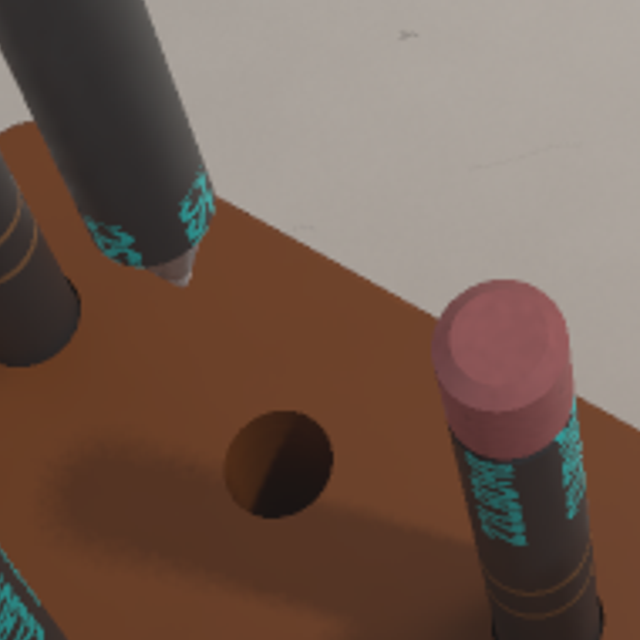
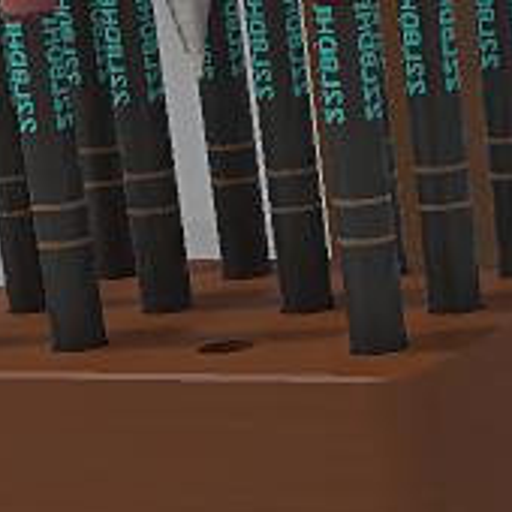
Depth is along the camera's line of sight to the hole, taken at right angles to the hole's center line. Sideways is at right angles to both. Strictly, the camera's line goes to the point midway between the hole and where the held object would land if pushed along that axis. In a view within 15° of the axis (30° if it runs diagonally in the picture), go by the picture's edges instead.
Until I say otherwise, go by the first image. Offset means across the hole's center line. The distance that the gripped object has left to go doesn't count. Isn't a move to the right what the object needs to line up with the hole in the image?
Yes
